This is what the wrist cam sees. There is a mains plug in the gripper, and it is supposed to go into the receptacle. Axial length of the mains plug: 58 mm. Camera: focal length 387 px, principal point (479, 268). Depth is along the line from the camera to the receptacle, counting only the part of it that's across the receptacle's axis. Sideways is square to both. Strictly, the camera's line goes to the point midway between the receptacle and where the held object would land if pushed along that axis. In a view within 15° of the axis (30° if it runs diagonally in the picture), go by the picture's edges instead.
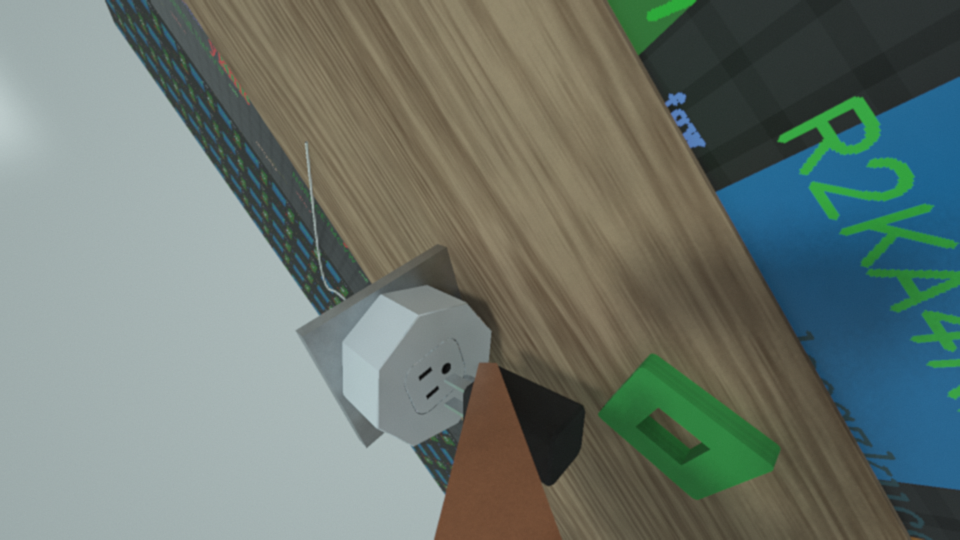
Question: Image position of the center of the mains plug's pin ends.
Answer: (456, 384)

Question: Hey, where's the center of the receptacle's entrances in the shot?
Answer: (437, 376)

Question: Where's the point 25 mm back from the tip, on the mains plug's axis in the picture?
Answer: (499, 407)

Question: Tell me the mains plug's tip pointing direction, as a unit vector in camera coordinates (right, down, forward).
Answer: [-0.75, -0.21, 0.62]

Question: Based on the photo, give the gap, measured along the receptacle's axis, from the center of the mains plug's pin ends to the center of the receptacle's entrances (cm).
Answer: 1.06

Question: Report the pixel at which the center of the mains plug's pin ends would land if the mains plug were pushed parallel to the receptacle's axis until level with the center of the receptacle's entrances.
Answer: (442, 374)

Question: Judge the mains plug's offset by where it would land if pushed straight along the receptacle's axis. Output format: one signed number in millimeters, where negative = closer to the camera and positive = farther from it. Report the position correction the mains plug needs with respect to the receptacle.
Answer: -2.3

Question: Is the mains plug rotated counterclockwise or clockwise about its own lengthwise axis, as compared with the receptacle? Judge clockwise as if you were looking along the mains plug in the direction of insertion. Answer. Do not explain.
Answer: clockwise

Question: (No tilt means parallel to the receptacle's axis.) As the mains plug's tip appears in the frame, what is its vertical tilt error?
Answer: Tip tilted down

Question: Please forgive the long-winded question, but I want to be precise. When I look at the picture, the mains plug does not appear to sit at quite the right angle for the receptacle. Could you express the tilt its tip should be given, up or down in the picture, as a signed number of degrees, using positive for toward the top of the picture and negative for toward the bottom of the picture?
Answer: +4.2°

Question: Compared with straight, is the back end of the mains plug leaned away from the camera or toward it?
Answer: Away from the camera
